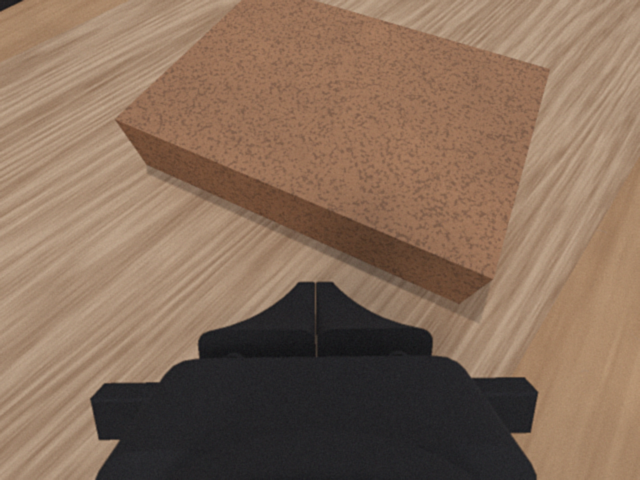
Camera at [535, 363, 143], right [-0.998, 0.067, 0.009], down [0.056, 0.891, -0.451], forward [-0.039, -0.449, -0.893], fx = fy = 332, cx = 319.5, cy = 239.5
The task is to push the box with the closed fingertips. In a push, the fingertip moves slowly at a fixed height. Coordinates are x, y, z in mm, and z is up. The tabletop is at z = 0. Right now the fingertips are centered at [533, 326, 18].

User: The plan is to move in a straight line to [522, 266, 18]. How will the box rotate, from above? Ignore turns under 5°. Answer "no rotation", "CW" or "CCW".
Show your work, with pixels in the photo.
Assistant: The push goes from [315, 301] to [331, 175].
In the photo, it goes mostly up.
The center of mass is at [342, 118].
The push's line passes through the center of mass.
Pushing up, through the center of mass, slides it with almost no turn.
Answer: no rotation
